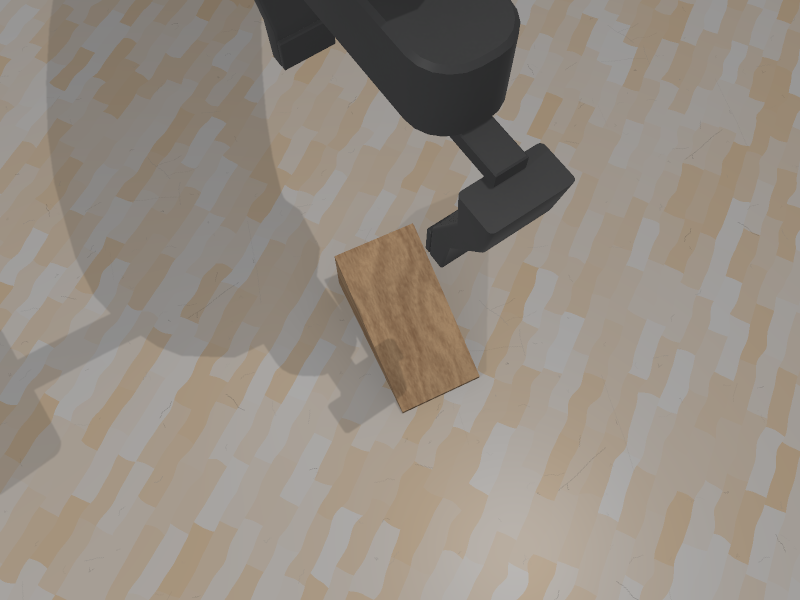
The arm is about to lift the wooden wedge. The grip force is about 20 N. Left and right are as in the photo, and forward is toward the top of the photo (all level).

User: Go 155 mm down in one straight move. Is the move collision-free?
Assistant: No.
